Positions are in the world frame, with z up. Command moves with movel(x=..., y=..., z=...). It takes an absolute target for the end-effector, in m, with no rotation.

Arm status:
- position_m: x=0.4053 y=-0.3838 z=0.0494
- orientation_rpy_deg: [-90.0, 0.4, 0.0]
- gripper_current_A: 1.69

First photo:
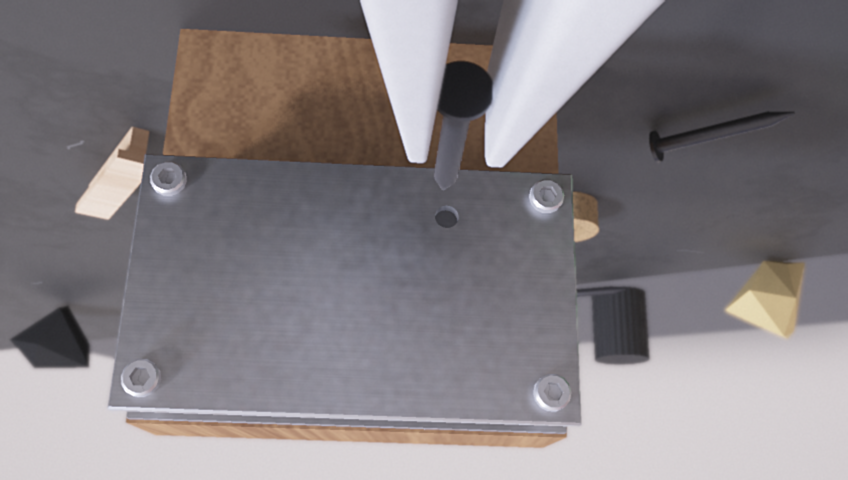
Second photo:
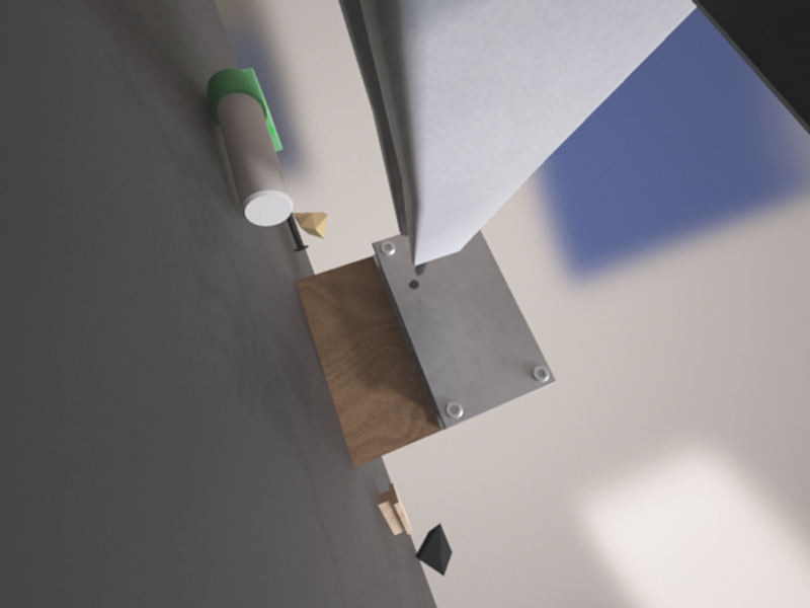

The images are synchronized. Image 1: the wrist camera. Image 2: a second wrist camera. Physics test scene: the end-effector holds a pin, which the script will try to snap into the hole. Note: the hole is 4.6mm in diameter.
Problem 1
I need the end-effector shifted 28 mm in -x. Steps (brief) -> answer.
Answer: Now at x=0.4053 y=-0.3838 z=0.0494
Move by x=-0.0280 y=0.0000 z=0.0000
x: 0.4053 - 0.0280 = 0.3773
y: -0.3838 + 0.0000 = -0.3838
z: 0.0494 + 0.0000 = 0.0494
Answer: movel(x=0.3773, y=-0.3838, z=0.0494)
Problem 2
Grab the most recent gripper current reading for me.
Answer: 1.69 A
